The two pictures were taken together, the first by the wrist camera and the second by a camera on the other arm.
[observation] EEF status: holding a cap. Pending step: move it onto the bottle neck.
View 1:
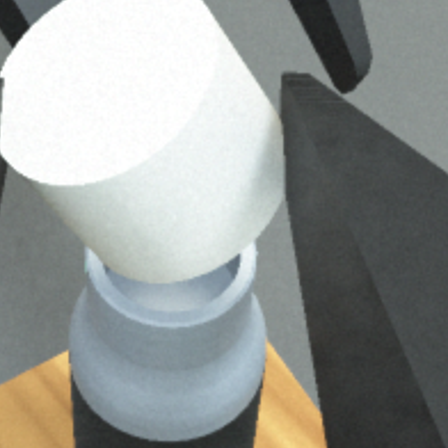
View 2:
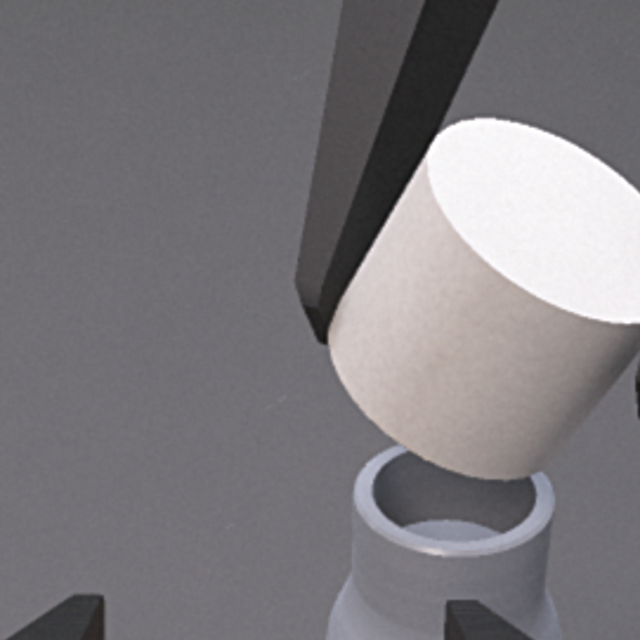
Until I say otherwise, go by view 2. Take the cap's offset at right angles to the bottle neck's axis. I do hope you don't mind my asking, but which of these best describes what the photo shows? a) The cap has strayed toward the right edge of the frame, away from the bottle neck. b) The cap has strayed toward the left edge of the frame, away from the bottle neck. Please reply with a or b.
b
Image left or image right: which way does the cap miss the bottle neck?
Image left
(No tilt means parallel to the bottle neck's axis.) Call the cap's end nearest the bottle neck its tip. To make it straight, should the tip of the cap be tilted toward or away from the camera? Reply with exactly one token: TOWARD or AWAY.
TOWARD
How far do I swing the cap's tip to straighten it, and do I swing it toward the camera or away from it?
7°, toward the camera
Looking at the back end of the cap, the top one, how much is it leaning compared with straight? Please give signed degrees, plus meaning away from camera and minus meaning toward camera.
-7°
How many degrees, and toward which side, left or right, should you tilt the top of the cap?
25 degrees, left
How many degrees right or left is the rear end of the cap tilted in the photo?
25° right.
